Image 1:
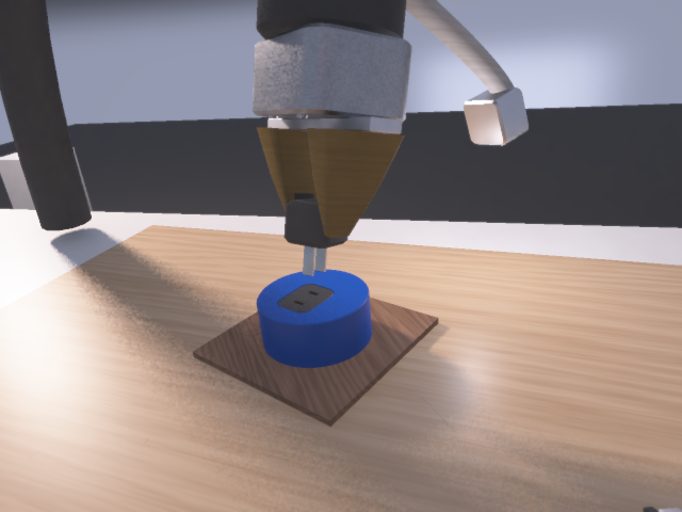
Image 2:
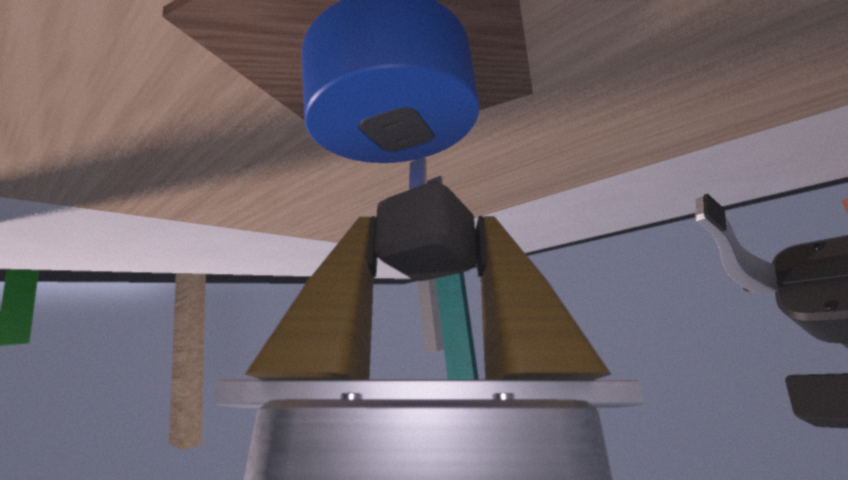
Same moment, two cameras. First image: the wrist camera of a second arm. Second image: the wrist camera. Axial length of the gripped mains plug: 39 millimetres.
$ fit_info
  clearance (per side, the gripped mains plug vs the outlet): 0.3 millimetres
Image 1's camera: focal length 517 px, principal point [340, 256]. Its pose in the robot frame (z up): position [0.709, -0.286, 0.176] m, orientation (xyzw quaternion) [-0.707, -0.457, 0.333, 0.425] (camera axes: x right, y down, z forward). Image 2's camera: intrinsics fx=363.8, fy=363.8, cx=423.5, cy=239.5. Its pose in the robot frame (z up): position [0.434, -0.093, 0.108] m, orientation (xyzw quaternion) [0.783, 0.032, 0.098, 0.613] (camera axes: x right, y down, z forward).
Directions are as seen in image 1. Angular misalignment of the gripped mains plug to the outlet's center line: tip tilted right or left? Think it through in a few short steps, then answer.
Tip at [314, 273]
30 mm back along its center line: [317, 219]
If it were straight, that would be at [308, 222]
The difference has a component of 10.1 px right
At about 1.89 px/mm, that's 10.1 / 1.89 = 5.3 mm
Its tail end leans asin(5.3 / 30) = 10° that way, so its tip points left
Answer: Left
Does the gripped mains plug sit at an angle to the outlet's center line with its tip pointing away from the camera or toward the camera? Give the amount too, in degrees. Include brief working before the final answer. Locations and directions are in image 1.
If it were straight, the gripped mains plug would be seen about 64° from end-on
It's seen about 76° from end-on
Its tail end leans 76 - 64 = 12° away from the camera, so its tip points toward the camera
Answer: Toward, 12 deg
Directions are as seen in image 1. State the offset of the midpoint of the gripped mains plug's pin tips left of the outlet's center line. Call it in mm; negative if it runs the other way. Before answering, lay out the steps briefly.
Tip at [314, 273], outlet at [305, 297]
Gap along the axis ≈ 18.2 mm
Pushed straight in, it lands at [317, 302]
Its miss has a component of 11.1 px right
Scale that way ≈ 1.76 px/mm
Offset = 11.1 / 1.76 = 6.3 mm
Answer: -6.3
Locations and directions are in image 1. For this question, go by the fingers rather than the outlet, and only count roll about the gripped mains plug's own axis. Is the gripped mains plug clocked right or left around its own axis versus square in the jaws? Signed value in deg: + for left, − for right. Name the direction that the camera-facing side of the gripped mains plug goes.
-31
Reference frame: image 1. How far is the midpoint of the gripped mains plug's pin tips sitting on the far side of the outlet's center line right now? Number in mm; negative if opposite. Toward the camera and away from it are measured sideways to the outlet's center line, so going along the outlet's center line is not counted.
-7.2
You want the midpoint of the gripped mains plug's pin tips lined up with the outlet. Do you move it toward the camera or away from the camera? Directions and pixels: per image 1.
Away
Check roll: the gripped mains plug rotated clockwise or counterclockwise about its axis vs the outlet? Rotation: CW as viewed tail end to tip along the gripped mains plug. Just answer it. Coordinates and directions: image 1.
Counterclockwise
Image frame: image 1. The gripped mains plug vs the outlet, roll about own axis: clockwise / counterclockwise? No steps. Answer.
Counterclockwise
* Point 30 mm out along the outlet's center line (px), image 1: [299, 250]
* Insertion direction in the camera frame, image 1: [0.08, 0.91, 0.42]
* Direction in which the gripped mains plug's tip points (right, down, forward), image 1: [-0.07, 0.98, 0.20]
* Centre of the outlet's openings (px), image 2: [398, 132]
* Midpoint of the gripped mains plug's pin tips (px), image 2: [426, 169]
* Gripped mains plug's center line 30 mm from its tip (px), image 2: [426, 239]
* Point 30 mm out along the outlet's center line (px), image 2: [406, 203]
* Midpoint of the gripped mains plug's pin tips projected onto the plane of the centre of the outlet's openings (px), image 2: [421, 126]
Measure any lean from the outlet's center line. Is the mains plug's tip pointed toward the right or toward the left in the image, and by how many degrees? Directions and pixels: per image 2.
Toward the right, 6°
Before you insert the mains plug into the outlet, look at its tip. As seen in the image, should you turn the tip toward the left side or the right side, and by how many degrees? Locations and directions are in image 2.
The left side, 6 degrees
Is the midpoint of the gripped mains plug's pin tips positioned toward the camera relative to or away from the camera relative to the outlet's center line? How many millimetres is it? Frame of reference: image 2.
Toward, 2.5 mm
